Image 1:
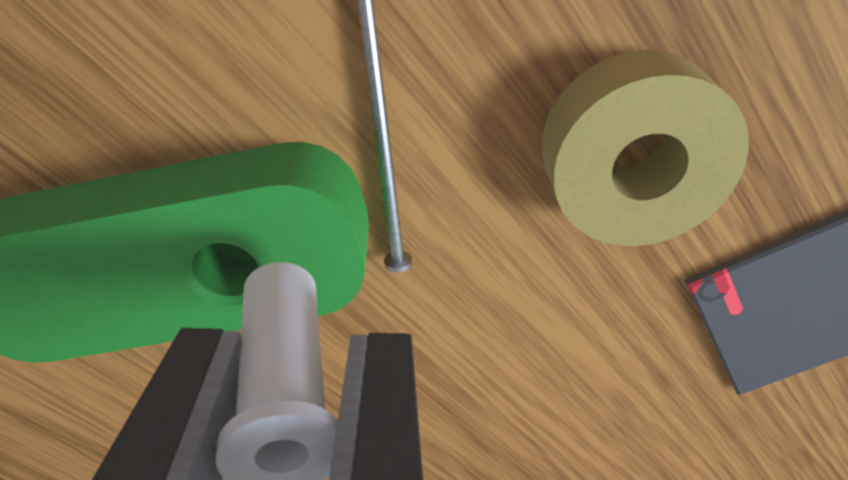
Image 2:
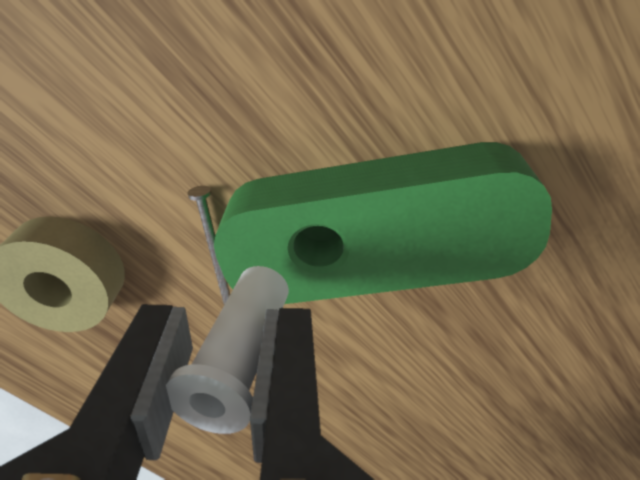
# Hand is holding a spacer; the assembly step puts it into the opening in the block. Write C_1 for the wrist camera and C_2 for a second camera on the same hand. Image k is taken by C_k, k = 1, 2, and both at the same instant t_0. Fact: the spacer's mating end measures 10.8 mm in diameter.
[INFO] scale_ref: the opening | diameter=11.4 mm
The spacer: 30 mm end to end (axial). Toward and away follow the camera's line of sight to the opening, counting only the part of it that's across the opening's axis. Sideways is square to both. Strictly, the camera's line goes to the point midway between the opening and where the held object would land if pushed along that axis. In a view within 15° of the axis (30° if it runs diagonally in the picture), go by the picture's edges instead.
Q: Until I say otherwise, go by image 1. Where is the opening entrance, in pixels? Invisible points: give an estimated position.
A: (224, 274)
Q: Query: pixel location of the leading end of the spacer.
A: (280, 290)
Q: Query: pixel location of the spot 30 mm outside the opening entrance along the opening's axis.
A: (169, 418)
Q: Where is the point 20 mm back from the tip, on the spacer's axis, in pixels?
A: (281, 389)
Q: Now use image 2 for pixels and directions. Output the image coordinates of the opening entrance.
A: (318, 249)
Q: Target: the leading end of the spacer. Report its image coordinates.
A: (264, 286)
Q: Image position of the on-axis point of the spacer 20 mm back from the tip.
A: (229, 357)
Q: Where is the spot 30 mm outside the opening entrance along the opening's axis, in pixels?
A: (310, 354)
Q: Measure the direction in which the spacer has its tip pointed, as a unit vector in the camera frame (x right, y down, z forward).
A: [0.20, -0.55, 0.81]
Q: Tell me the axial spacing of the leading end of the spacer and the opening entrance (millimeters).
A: 8.7
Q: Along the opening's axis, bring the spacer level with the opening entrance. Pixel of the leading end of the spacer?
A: (269, 261)
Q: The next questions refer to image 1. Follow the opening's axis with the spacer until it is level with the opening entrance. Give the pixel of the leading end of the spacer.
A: (288, 256)
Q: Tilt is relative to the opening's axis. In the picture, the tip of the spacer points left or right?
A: left
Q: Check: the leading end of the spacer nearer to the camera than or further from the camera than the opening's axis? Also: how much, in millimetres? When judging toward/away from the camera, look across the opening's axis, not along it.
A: 7.5 mm nearer
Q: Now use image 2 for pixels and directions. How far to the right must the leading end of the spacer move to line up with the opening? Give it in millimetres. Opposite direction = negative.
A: 10.5
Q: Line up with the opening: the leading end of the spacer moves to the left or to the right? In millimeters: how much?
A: 10.5 mm right
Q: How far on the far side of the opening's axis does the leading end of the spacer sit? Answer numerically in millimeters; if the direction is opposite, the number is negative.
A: 5.2
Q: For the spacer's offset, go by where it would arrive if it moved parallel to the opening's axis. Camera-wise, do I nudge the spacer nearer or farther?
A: nearer
